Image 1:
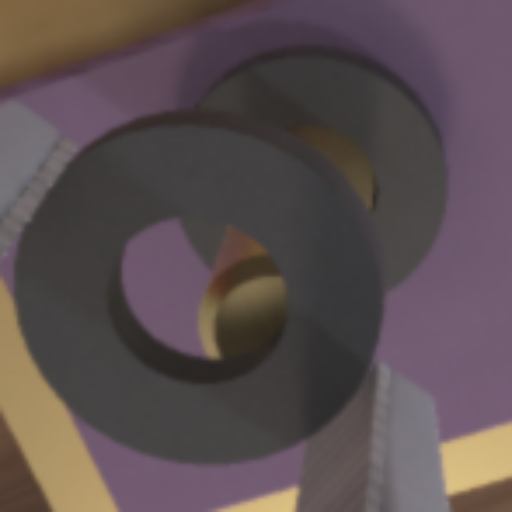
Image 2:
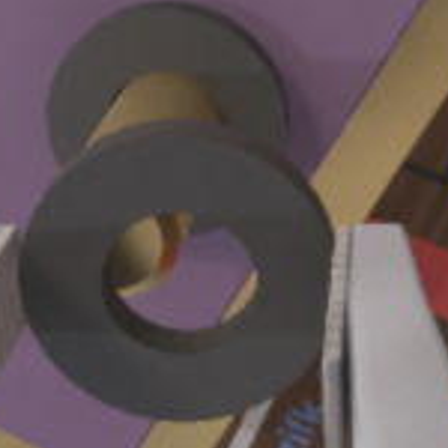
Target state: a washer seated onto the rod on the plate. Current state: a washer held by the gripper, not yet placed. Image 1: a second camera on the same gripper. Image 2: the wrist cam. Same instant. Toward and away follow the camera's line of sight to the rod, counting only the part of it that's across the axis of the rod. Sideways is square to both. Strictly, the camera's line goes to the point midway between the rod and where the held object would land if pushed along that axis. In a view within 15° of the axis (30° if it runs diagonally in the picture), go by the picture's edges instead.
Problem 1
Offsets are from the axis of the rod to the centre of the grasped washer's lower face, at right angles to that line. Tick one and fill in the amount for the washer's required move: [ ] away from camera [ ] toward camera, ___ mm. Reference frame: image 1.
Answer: Away from camera, 5 mm
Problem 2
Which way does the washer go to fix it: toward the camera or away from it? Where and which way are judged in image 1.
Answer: Away from the camera, 5 mm.
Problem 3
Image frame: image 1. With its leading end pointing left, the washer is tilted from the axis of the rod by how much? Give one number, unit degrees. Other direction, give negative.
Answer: -3
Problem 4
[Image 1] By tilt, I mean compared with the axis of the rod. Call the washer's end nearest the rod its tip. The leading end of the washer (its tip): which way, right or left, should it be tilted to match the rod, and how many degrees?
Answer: Left, 3°
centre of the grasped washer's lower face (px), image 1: (208, 279)
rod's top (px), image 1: (275, 333)
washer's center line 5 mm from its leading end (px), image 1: (199, 297)
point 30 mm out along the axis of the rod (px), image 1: (240, 481)
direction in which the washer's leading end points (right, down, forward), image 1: [0.04, -0.34, 0.94]
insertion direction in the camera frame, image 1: [0.00, -0.37, 0.93]
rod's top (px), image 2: (107, 241)
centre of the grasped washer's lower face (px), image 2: (184, 263)
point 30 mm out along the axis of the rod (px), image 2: (47, 358)
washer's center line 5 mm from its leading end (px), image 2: (180, 280)
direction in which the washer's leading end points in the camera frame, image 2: [-0.05, -0.37, 0.93]
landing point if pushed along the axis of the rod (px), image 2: (188, 254)
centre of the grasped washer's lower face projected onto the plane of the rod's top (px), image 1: (212, 269)
